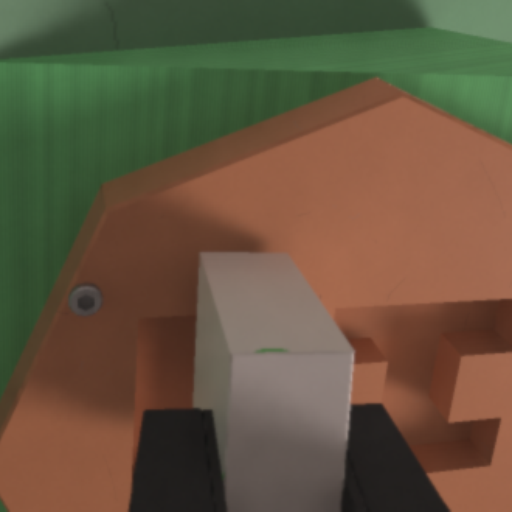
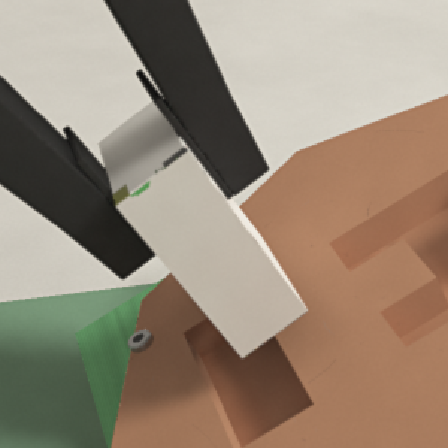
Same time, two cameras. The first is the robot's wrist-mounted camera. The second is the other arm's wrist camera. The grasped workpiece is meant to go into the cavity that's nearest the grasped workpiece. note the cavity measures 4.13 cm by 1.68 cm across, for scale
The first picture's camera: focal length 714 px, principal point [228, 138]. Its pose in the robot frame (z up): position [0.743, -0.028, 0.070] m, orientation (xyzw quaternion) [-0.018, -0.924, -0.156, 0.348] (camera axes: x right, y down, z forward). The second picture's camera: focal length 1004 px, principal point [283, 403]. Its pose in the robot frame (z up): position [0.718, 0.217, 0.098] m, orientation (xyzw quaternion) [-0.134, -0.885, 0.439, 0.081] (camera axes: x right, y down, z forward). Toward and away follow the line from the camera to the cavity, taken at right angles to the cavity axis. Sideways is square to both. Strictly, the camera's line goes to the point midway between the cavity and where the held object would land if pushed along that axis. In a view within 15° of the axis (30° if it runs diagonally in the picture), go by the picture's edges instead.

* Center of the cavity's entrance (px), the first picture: [179, 414]
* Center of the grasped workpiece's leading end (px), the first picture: [237, 360]
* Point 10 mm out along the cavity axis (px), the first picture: [189, 453]
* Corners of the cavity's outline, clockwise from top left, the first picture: [138, 318], [232, 312], [216, 498], [130, 508]
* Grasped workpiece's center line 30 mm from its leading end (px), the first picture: [270, 463]
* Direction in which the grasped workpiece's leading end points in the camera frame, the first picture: [-0.14, -0.16, 0.98]
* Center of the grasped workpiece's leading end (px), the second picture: [253, 294]
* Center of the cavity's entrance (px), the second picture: [243, 365]
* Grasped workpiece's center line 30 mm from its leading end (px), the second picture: [164, 180]
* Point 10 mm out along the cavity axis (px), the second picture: [219, 331]
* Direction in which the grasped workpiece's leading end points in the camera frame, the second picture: [0.54, 0.66, 0.52]
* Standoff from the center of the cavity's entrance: 3.9 mm
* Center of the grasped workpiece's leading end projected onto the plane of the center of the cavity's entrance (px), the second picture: [261, 307]
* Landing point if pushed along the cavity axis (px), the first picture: [232, 348]

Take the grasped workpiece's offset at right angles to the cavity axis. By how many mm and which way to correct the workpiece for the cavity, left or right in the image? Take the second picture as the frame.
9.7 mm left

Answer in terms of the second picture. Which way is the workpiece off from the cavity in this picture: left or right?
right

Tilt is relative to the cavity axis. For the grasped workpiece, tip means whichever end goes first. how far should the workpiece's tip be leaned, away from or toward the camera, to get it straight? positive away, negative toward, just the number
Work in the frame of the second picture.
+9°

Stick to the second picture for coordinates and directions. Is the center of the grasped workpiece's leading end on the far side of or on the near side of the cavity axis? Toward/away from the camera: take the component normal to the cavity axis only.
Far side

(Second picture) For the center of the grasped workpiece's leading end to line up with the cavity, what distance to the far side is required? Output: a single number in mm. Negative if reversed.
-12.9
